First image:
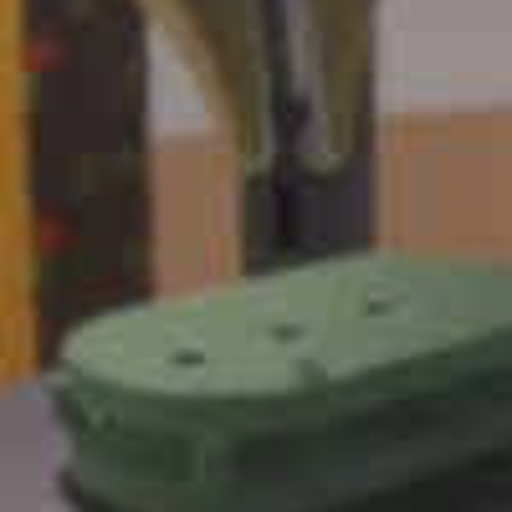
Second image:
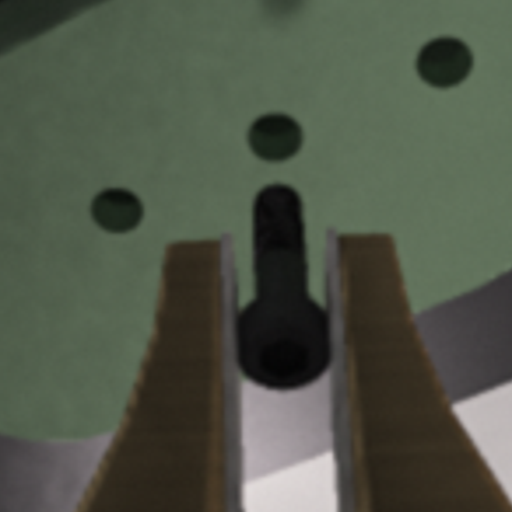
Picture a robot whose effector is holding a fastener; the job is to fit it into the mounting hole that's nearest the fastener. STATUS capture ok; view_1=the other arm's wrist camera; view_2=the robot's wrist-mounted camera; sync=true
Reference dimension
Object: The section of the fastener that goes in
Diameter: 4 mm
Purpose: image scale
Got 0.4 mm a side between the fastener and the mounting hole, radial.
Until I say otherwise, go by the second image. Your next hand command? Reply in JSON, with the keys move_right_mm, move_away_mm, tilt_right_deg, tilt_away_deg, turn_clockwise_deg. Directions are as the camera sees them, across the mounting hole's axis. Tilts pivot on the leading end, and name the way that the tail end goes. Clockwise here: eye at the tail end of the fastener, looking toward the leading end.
{"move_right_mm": 0.0, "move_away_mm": 0.0, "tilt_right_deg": 0, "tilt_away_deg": 0, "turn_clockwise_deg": 0}
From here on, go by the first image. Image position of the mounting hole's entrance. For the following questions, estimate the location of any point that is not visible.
[286, 332]
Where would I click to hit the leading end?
[286, 250]
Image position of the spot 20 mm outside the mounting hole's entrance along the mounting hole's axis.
[285, 180]
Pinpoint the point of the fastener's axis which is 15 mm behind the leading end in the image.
[285, 133]
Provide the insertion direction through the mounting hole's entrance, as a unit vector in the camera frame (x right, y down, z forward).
[-0.04, 0.94, 0.34]
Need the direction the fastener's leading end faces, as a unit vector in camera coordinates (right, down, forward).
[-0.04, 0.94, 0.34]
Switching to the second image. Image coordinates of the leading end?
[277, 203]
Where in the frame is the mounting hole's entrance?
[275, 137]
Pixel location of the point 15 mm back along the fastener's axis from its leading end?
[282, 318]
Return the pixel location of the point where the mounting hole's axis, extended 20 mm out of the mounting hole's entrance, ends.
[280, 268]
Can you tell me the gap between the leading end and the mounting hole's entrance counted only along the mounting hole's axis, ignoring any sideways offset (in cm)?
1.1 cm
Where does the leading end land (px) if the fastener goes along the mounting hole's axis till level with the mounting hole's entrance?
[274, 137]
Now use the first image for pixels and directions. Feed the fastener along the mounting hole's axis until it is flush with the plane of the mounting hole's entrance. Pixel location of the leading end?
[287, 332]
